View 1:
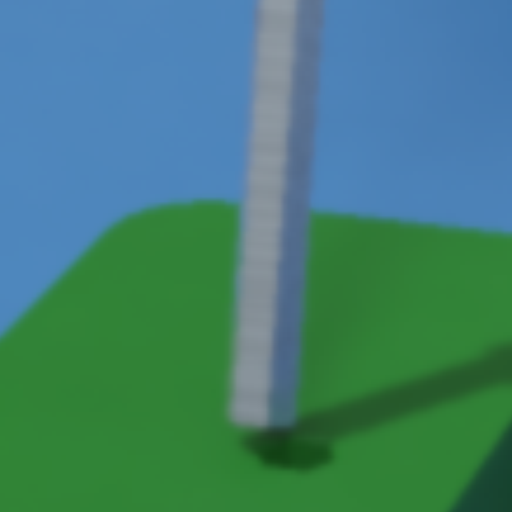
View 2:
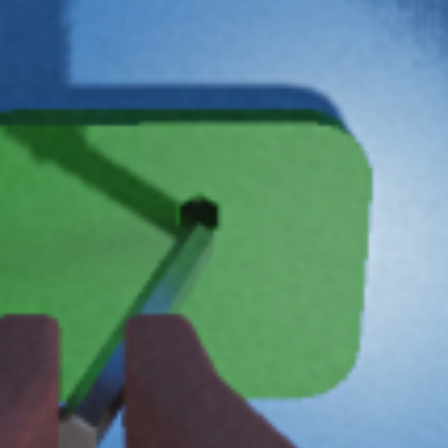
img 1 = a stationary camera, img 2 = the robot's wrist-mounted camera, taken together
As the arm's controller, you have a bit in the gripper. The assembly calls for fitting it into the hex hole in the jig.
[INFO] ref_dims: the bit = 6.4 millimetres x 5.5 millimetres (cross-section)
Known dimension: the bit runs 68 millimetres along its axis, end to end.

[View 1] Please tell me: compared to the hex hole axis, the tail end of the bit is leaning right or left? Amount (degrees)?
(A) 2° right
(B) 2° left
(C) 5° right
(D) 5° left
C

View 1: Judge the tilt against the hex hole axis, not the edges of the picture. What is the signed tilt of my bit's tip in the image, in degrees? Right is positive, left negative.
-5°

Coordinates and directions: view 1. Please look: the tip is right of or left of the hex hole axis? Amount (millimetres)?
left, 3.3 mm

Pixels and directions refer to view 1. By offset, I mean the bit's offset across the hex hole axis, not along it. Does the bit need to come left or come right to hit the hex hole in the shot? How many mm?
Right, 3.3 mm

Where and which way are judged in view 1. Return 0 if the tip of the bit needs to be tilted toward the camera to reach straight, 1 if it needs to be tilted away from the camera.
1

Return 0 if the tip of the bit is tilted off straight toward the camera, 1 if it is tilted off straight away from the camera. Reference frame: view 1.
0

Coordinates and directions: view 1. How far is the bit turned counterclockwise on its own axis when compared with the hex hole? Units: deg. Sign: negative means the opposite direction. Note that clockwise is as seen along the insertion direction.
-1

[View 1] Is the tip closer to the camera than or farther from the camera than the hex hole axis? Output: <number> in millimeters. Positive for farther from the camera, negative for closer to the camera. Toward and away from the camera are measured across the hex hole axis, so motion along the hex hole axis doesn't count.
+1.3

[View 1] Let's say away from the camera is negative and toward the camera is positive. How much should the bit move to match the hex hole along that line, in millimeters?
+1.3 mm

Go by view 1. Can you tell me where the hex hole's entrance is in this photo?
(297, 451)

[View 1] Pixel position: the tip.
(259, 425)

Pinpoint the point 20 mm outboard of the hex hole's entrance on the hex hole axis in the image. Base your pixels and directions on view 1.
(293, 237)

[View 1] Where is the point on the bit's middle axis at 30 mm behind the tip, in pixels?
(284, 80)

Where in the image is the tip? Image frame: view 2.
(198, 240)

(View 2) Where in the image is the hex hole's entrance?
(198, 216)

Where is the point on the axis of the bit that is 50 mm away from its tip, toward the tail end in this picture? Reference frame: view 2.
(115, 371)

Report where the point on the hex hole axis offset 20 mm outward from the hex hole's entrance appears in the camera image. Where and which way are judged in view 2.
(209, 259)

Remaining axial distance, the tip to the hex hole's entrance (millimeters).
2.0 mm

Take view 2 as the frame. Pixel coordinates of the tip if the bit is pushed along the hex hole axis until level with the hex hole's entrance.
(197, 236)

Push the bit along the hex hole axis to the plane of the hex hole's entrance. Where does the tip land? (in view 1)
(260, 446)
